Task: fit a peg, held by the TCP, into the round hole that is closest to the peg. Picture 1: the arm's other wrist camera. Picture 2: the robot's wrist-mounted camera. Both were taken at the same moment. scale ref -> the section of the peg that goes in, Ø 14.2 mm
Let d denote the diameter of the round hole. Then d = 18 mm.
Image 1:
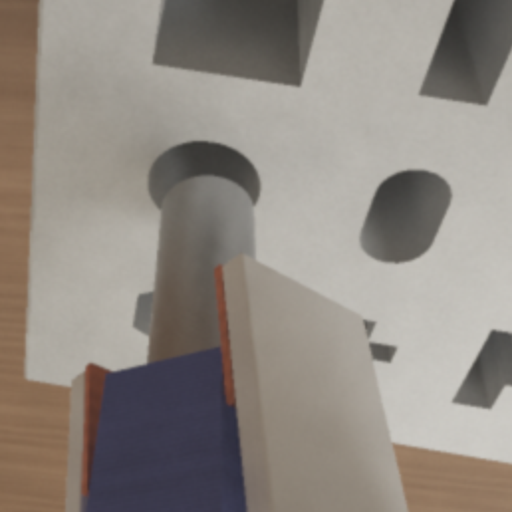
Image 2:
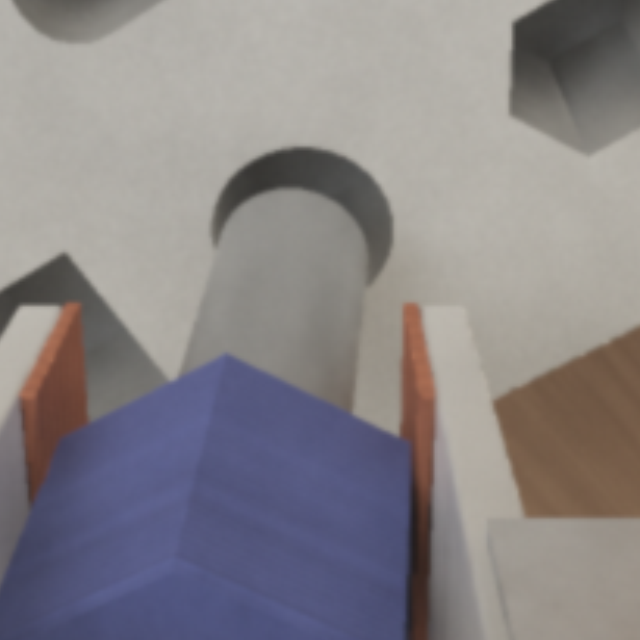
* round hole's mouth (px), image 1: [203, 186]
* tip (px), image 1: [207, 213]
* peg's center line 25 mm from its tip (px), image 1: [204, 332]
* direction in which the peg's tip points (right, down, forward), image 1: [0.10, -0.58, 0.81]
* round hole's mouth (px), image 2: [302, 232]
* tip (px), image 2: [292, 257]
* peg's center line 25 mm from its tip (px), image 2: [264, 402]
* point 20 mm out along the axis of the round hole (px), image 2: [300, 334]
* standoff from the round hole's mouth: 6.7 mm
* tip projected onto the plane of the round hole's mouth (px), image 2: [294, 226]
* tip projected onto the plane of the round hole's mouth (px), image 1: [209, 185]

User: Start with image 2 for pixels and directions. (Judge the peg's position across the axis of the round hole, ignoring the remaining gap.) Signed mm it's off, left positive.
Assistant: 0.9 mm

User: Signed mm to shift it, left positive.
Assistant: -0.9 mm

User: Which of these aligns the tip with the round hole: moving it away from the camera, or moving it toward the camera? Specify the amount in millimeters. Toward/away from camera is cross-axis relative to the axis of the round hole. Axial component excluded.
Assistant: 0.6 mm away
